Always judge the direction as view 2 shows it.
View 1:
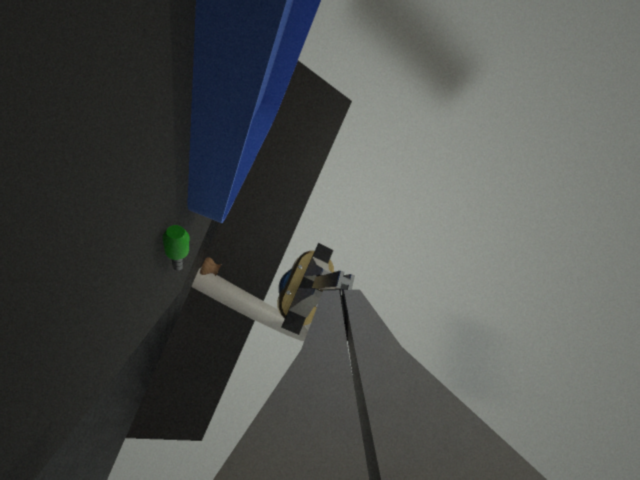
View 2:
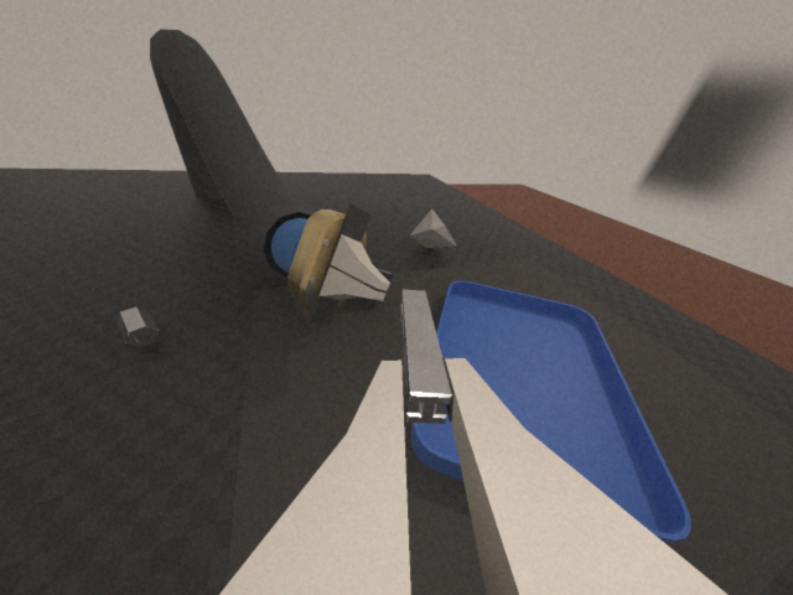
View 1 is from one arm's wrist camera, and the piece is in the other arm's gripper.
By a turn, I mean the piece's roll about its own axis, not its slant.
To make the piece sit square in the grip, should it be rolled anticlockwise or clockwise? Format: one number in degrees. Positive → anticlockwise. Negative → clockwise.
7
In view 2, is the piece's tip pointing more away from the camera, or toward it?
Away
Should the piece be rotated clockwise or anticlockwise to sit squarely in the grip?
Anticlockwise
